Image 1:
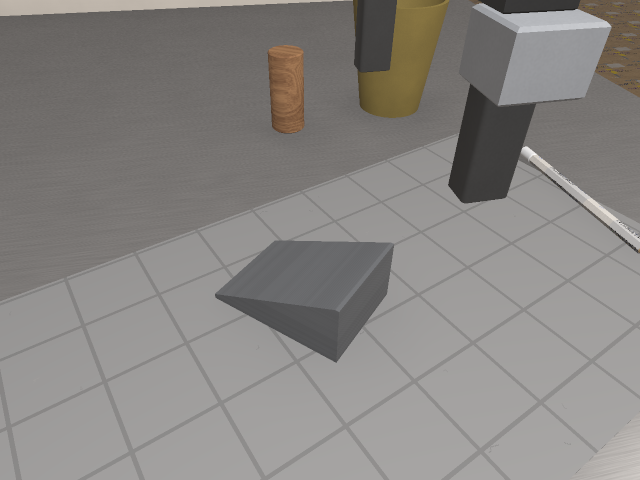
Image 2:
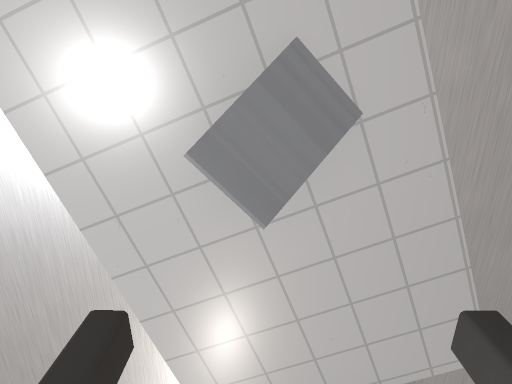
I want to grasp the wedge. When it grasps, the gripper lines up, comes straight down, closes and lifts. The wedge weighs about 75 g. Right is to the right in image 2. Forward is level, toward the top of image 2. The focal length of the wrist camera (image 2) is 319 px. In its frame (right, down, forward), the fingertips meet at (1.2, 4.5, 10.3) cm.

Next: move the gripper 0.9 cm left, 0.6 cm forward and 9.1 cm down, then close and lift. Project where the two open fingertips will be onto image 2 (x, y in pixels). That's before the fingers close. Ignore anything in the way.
(173, 206) and (351, 206)

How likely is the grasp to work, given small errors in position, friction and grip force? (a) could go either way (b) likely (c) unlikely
c

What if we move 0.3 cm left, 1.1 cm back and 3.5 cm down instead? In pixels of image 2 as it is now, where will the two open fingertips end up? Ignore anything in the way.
(157, 289) and (395, 289)

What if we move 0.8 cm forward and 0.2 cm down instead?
(131, 304) and (455, 304)

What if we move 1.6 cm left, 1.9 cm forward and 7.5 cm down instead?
(149, 194) and (348, 193)
